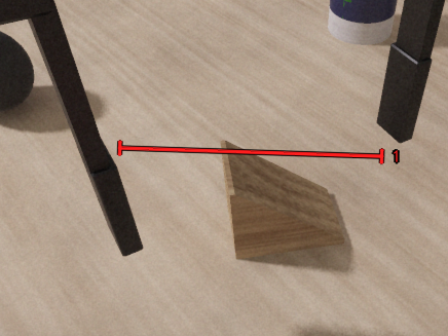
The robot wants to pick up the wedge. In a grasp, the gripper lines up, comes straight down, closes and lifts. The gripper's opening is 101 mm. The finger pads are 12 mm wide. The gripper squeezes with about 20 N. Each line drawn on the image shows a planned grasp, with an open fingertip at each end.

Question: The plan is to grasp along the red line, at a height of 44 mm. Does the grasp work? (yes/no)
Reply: no
